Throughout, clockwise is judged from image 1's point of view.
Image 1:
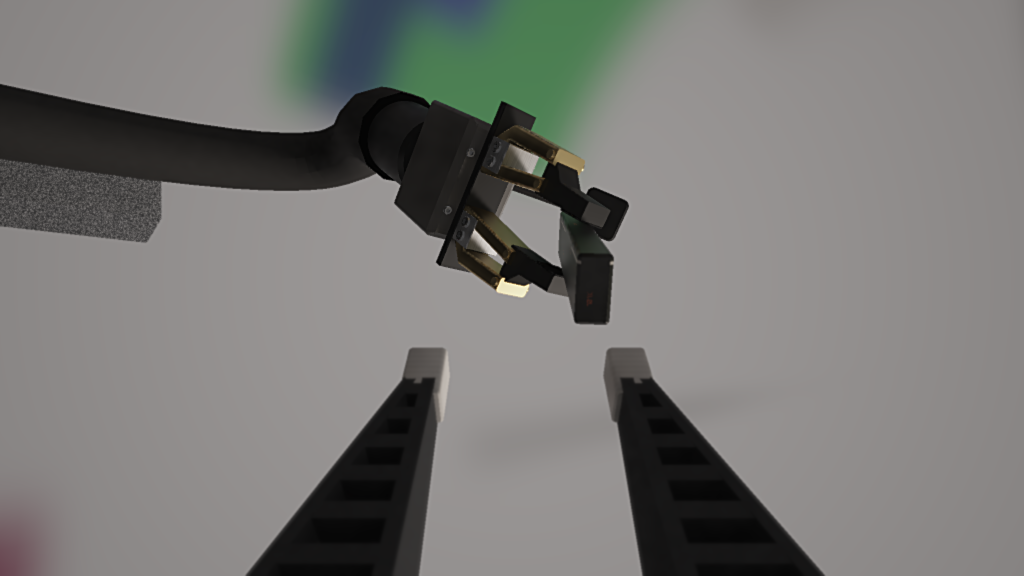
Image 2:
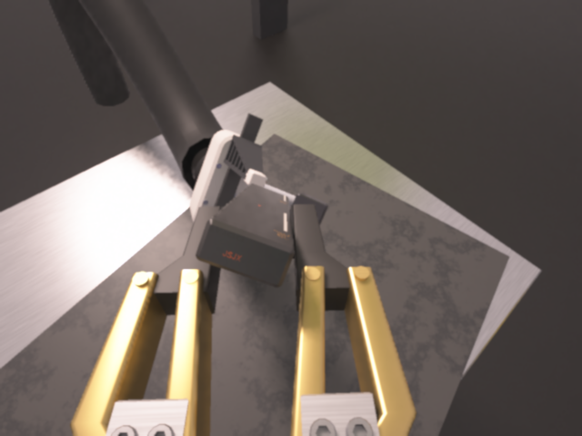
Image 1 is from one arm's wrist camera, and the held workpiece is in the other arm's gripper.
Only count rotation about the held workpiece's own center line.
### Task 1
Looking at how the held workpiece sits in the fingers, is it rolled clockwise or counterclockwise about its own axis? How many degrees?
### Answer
counterclockwise, 22 deg

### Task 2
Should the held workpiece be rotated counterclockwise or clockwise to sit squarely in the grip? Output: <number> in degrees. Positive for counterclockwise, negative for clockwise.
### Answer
-22
